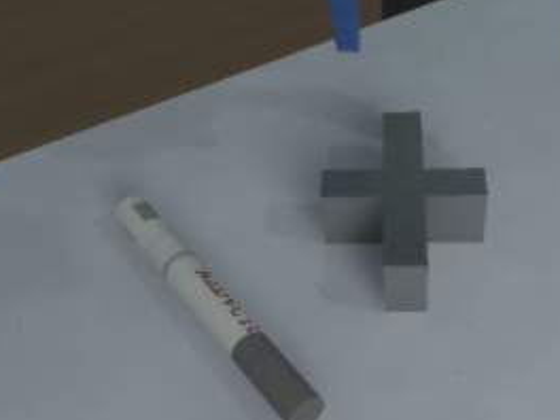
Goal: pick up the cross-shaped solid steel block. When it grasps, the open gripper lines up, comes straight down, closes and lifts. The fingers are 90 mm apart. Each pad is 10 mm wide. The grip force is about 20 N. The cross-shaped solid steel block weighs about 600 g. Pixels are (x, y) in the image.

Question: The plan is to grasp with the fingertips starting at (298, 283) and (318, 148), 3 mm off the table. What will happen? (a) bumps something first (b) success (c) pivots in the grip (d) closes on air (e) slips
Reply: d
